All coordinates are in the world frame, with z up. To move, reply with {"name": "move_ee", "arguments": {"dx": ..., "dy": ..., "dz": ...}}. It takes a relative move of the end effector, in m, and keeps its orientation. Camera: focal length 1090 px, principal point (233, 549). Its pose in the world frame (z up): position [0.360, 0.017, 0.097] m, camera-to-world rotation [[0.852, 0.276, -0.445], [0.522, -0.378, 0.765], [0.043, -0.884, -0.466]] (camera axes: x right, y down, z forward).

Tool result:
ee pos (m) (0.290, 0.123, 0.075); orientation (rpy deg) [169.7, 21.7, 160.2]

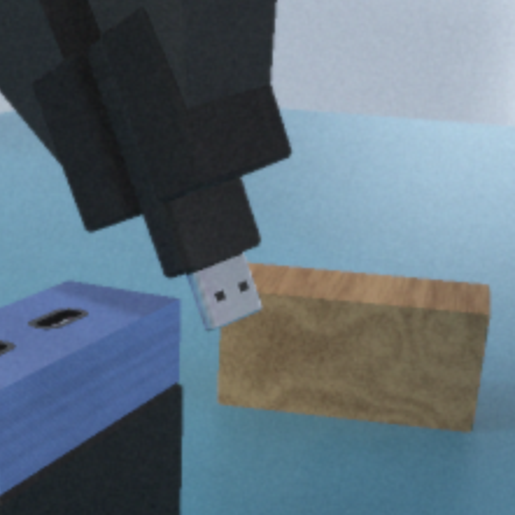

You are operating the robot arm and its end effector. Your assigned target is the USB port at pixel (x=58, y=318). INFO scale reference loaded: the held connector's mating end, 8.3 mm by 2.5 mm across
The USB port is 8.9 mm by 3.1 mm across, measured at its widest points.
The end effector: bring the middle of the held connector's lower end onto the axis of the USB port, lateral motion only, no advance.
{"name": "move_ee", "arguments": {"dx": -0.031, "dy": 0.005, "dz": 0.000}}
